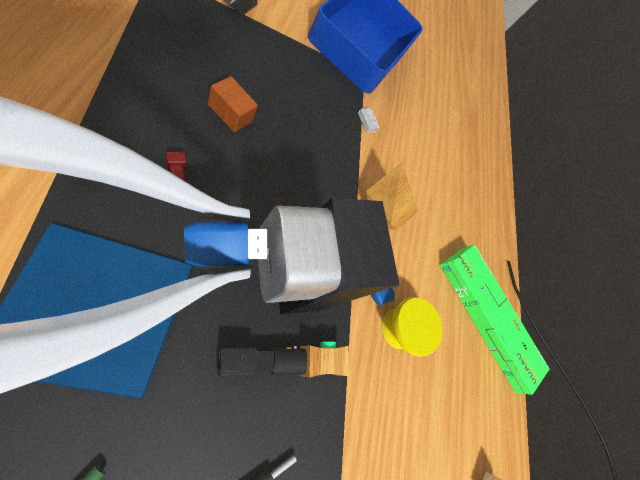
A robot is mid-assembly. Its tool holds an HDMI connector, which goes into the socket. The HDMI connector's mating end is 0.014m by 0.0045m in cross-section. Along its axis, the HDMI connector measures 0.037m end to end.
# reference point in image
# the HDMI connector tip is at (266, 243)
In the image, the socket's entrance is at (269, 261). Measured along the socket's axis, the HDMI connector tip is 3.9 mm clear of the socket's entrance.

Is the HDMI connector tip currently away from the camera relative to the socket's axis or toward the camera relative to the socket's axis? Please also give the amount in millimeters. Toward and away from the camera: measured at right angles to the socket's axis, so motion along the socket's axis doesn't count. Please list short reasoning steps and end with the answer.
Tip at (266, 243), socket at (269, 261)
Gap along the axis ≈ 3.9 mm
Pushed straight in, it lands at (274, 243)
Its miss has a component of 5.2 px toward the camera
Scale that way ≈ 0.59 px/mm
Offset = 5.2 / 0.59 = 8.8 mm
=> Toward, 8.8 mm

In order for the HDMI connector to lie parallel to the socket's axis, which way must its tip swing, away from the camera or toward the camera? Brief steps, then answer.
If it were straight, the HDMI connector would be seen about 74° from end-on
It's seen about 84° from end-on
Its rear end leans 84 - 74 = 10° away from the camera, so its tip points toward the camera
=> Away

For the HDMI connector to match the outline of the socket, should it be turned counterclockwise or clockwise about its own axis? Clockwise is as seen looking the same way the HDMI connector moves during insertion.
Counterclockwise

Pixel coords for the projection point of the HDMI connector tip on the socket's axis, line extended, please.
(261, 262)

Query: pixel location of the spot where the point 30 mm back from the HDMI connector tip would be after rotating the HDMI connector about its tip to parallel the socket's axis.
(201, 243)
